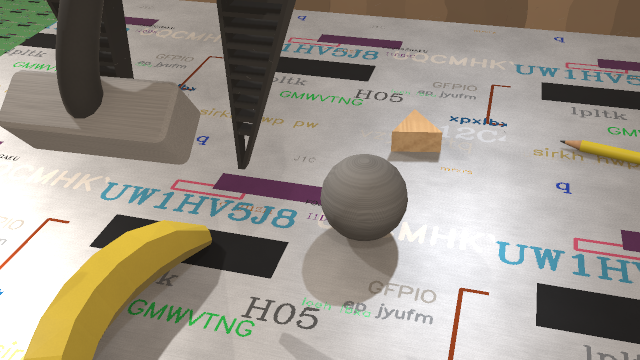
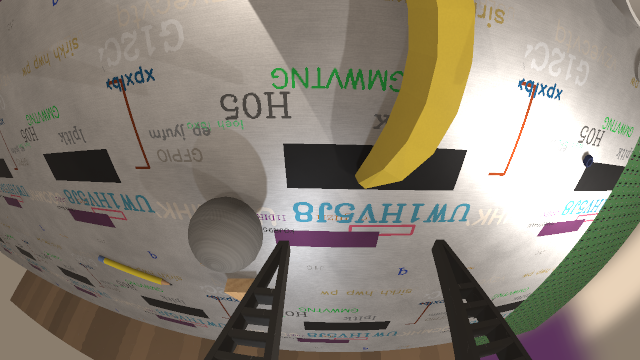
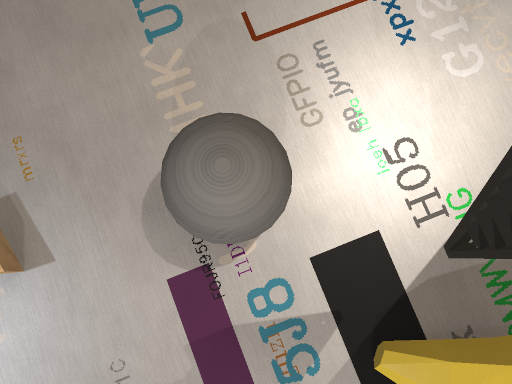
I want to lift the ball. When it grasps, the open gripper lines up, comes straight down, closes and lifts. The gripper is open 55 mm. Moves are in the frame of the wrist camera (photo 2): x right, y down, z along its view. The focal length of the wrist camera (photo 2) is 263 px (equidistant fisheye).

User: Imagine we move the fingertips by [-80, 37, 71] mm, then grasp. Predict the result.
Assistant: It slips out as the fingers close.

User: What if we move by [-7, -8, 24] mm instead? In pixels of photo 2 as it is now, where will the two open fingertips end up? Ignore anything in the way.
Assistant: [279, 215] and [399, 217]

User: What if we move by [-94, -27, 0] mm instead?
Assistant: [99, 175] and [188, 175]

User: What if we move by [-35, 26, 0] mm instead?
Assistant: [209, 301] and [342, 312]

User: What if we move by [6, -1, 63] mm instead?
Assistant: [310, 217] and [400, 218]

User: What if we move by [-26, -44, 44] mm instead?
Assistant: [251, 144] and [353, 144]

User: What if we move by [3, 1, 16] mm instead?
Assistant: [300, 239] and [424, 238]
